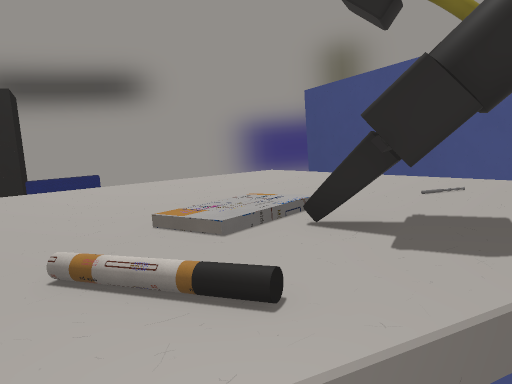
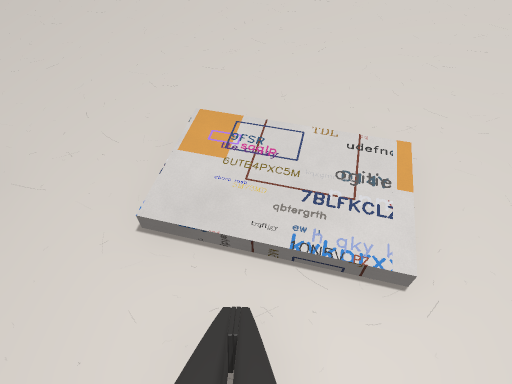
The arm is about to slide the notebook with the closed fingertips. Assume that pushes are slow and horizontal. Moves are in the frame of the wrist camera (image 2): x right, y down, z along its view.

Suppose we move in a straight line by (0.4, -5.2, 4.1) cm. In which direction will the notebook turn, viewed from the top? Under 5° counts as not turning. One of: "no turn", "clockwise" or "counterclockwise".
clockwise

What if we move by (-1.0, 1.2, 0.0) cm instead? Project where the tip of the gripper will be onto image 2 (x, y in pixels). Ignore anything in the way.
(213, 351)

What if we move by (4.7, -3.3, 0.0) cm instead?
(340, 250)

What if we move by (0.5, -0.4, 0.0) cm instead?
(246, 315)
